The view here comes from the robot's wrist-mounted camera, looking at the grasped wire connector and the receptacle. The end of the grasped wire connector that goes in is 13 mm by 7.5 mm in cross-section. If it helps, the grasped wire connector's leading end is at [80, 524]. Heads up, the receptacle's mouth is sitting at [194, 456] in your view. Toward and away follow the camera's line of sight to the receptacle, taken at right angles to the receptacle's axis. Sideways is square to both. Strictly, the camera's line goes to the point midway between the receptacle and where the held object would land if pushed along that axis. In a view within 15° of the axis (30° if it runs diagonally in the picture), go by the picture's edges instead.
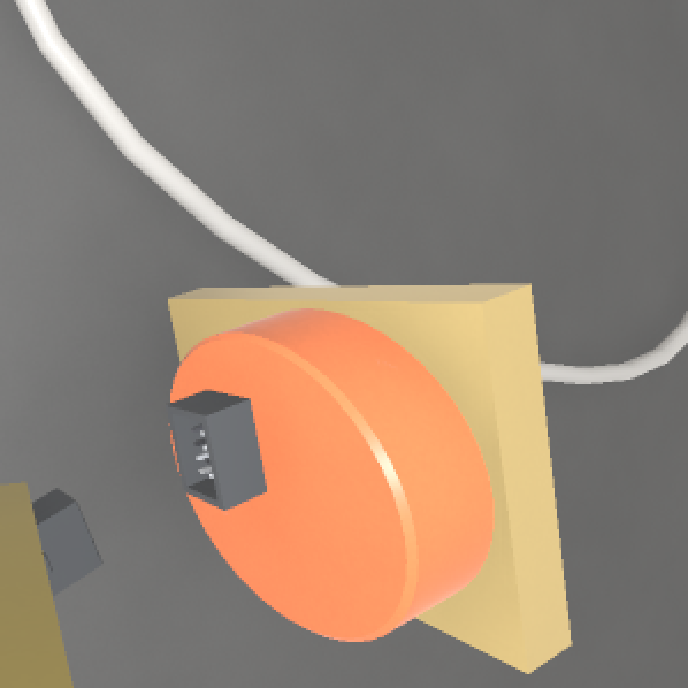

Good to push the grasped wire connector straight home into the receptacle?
Not yet. Tilt the grasped wire connector's rear end 8° toward the top of the picture and 4° nearer to the camera, pivoting on its tip. Shift the grasped wire connector 3.2 mm toward the top of the picture and 14.1 mm nearer to the camera. Then push it straight in.

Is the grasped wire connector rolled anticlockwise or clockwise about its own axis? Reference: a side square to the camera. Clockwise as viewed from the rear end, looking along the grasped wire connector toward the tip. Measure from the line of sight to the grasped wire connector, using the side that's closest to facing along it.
clockwise

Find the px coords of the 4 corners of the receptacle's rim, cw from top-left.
[171, 413], [202, 422], [218, 501], [186, 487]

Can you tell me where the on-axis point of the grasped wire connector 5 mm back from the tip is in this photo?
[56, 539]

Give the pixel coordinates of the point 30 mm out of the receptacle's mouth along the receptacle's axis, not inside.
[34, 521]

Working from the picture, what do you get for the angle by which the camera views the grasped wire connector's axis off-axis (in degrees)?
75

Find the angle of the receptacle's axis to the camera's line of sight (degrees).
59

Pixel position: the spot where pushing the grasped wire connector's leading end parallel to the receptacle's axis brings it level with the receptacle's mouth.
[166, 488]

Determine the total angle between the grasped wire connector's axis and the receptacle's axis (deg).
10
